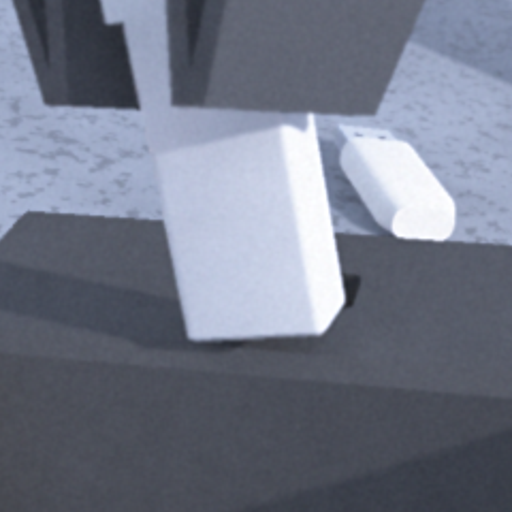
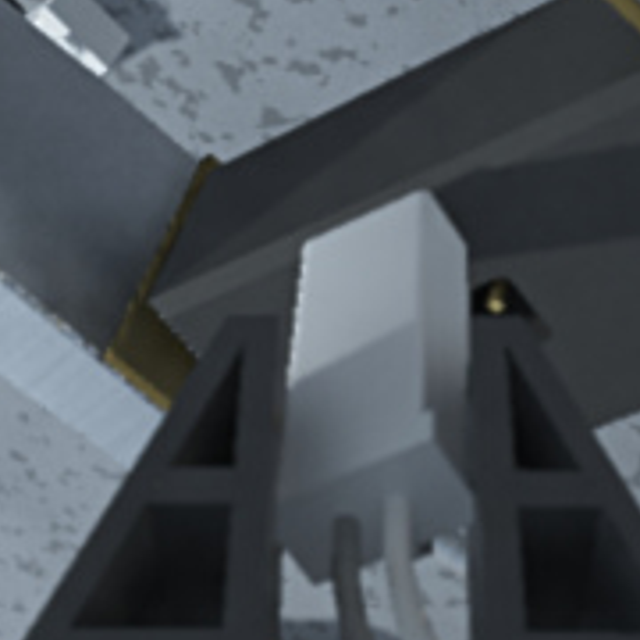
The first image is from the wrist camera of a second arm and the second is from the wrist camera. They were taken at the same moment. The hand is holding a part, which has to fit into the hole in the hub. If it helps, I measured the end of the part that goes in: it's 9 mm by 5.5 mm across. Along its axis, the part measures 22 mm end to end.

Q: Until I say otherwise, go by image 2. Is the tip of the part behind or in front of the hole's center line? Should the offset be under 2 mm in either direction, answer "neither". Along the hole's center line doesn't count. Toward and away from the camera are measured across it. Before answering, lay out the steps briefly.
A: Image 2: tip at (385, 245), hole at (473, 329)
Image 1: tip at (267, 322), hole at (291, 286)
Let g be the gap along the axis, d the offset away from image 2's camera, and s the offset to the right in image 2
s ≈ -6.9 mm
In image 2 it looks -3.4 mm out along the axis: 0.7 g + 0.72 d + 0.03 s = -3.4
In image 1 it looks -1.5 mm across the axis (right is positive): 0.85 d - 0.52 s = -1.5
Solving: g = 1.6 mm, d = -6.0 mm
Answer: in front
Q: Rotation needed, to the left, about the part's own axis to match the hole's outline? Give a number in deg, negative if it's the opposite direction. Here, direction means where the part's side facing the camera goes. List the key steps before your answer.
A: Across its tip, its midline runs from (324, 273) to (448, 217)
Matched to the hole, that would run from (329, 278) to (443, 211)
So it's rolled about 6° to the right
Answer: +6
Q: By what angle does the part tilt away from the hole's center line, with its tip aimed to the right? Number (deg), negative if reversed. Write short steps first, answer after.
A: Tip at (385, 245)
20 mm back along its center line: (373, 479)
If it were straight, that would be at (303, 491)
The difference has a component of 63.4 px to the right
At about 18.92 px/mm, that's 63.4 / 18.92 = 3.4 mm
Its back end leans asin(3.4 / 20) = 10° that way, so its tip points to the left
Answer: -10
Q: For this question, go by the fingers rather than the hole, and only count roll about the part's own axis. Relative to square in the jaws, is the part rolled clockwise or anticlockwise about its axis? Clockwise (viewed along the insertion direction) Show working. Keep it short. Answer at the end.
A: Across its tip, its midline runs from (324, 273) to (448, 217)
Square in the fingers, that would run from (314, 243) to (457, 247)
So it's rolled about 30° anticlockwise
Answer: anticlockwise
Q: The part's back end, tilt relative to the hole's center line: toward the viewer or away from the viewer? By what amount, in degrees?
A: toward, 6°
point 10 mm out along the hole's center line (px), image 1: (292, 149)
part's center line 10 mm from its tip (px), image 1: (238, 171)
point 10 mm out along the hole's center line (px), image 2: (444, 444)
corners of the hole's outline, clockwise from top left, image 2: (391, 321), (505, 273), (557, 337), (442, 382)
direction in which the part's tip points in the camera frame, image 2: [0.06, -0.42, 0.91]
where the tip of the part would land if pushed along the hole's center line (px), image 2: (390, 230)
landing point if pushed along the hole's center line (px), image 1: (267, 344)
